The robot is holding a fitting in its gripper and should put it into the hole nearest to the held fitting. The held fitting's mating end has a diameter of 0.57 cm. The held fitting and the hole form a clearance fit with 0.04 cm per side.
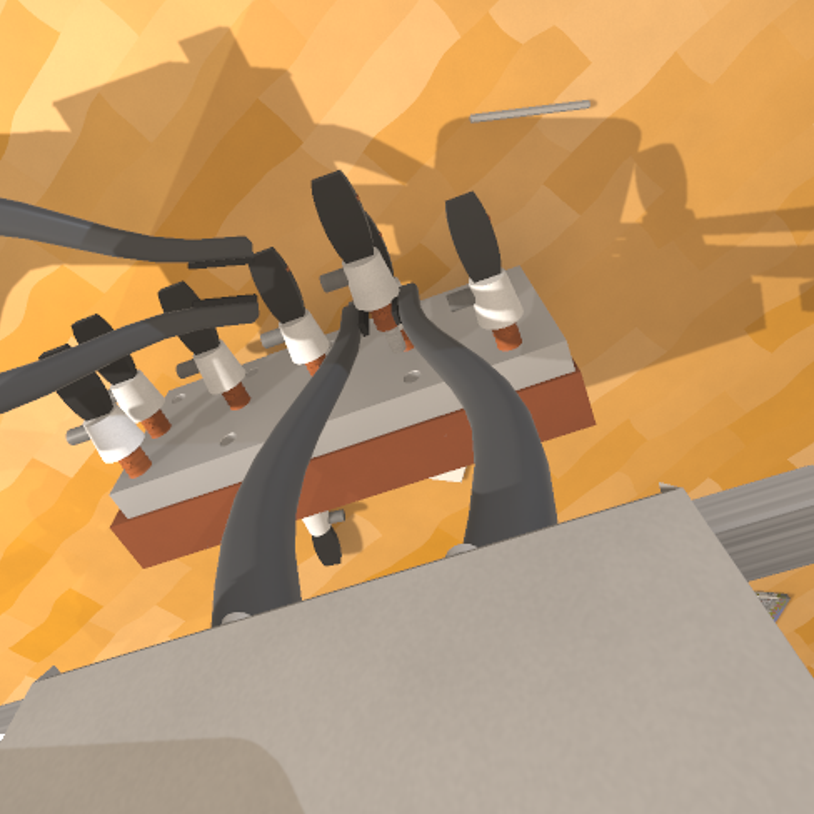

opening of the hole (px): [411, 376]
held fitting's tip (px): [399, 349]
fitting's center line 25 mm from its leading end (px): [375, 293]
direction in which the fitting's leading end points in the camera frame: [0.33, 0.81, 0.48]
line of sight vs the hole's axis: 58°
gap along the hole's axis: 10.6 mm
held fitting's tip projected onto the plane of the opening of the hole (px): [409, 371]

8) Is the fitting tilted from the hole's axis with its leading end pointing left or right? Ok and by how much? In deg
1° left

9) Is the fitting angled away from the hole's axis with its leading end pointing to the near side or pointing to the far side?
far side

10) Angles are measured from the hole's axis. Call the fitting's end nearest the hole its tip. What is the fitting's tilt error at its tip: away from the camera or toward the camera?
The tip is off by 6° away from the camera.

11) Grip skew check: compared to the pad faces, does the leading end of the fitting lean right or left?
left
